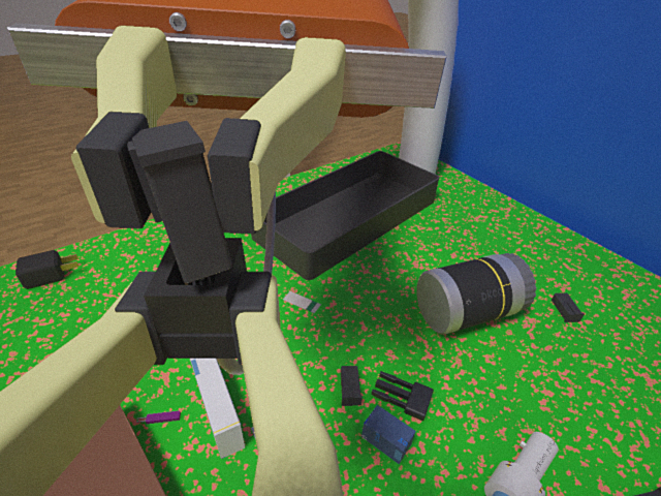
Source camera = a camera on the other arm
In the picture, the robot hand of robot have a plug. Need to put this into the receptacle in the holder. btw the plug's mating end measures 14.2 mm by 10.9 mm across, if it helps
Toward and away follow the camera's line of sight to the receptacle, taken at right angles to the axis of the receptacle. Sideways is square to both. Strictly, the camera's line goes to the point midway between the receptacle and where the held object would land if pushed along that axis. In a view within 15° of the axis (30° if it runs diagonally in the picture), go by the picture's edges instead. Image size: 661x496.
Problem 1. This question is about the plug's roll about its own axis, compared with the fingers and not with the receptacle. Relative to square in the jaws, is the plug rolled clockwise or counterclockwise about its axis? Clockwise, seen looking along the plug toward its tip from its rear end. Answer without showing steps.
Counterclockwise
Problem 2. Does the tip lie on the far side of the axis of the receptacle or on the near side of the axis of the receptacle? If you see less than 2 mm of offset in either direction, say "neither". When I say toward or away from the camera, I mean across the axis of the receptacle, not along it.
Near side
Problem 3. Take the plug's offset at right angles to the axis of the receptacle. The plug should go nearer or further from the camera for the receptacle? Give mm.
Further, 4.8 mm.
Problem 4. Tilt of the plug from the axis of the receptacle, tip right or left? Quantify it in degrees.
Right, 2°
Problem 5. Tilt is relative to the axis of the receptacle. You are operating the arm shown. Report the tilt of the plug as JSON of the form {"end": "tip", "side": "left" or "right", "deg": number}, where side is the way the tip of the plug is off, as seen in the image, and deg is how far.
{"end": "tip", "side": "right", "deg": 2}
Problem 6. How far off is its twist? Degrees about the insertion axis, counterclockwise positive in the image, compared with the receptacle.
+27
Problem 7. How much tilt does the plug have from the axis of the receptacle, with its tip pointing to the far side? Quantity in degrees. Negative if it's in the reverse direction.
-5
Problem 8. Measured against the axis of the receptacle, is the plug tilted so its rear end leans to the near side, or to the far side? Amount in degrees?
Far side, 5°
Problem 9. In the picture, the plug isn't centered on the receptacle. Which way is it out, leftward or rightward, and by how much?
Rightward, 1.7 mm
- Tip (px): (203, 260)
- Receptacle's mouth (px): (196, 264)
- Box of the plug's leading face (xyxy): [174, 239, 234, 285]
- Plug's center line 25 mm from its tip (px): (171, 159)
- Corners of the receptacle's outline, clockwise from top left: (181, 246), (225, 246), (213, 285), (164, 285)
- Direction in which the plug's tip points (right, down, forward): [0.08, 0.82, 0.57]
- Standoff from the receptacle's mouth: 4.5 mm
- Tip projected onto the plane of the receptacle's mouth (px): (206, 274)
